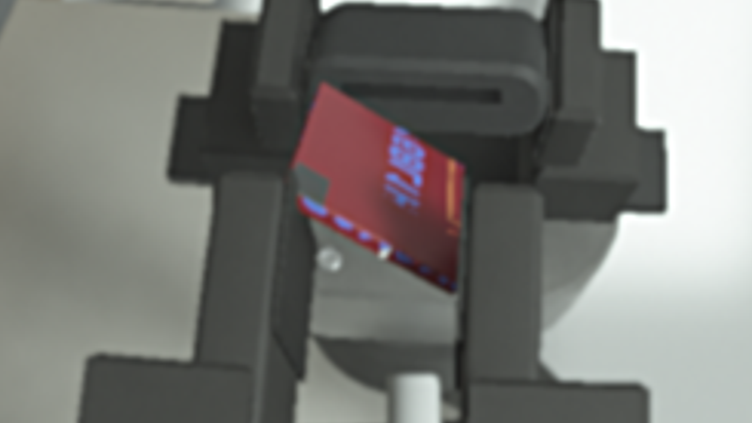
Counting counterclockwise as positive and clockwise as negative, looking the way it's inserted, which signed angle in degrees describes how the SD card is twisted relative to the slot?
-32°
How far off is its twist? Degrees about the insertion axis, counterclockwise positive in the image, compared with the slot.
-32
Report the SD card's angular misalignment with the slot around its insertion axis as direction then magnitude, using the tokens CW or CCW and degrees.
CW 32
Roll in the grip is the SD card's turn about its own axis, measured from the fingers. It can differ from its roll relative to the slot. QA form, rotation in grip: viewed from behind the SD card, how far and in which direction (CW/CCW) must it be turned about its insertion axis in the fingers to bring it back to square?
31° CCW
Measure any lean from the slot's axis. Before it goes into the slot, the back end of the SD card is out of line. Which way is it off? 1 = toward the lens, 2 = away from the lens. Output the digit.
1
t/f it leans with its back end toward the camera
true
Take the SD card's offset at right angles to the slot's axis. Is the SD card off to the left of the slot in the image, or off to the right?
It's off to the left.
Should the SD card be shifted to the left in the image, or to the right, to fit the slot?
It should be shifted to the right.
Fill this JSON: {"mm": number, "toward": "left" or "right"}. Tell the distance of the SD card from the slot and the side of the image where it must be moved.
{"mm": 4, "toward": "right"}
